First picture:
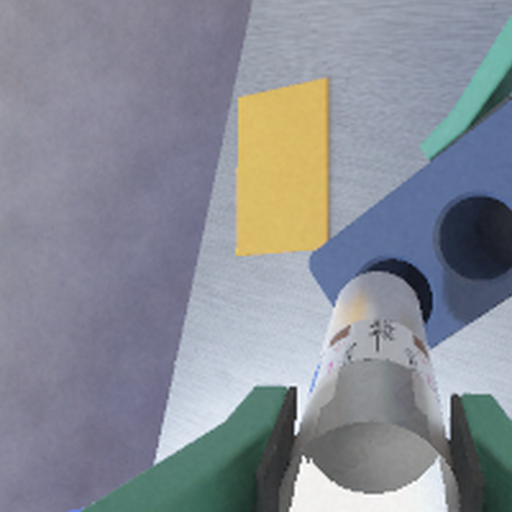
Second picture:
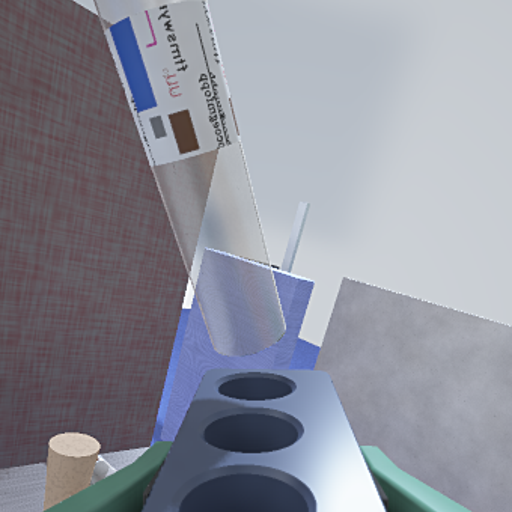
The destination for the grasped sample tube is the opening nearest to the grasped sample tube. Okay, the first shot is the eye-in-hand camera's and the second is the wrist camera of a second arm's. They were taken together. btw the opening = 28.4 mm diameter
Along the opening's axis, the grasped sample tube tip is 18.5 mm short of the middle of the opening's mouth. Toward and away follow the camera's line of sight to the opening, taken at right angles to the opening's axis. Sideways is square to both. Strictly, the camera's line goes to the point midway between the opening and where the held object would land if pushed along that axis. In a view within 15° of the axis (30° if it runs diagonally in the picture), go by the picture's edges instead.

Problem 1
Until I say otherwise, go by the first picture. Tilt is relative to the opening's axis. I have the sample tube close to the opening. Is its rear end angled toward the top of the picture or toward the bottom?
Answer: Bottom
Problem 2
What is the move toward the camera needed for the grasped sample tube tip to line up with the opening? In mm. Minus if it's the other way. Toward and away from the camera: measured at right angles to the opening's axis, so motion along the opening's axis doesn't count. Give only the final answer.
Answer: -1
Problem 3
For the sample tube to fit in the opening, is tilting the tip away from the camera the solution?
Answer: No
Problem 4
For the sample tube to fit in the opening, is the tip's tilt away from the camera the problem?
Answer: Yes
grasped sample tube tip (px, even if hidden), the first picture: (377, 313)
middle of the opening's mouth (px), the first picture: (392, 300)
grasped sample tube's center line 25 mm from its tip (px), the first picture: (376, 333)
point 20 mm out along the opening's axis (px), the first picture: (371, 309)
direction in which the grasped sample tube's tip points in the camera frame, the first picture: [0.00, -0.15, 0.99]
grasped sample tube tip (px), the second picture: (249, 338)
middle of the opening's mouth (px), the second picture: (255, 385)
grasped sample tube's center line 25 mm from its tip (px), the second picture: (231, 275)
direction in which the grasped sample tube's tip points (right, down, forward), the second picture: [0.25, 0.83, 0.50]
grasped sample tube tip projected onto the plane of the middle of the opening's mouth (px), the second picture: (249, 385)
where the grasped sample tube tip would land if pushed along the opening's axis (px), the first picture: (396, 304)
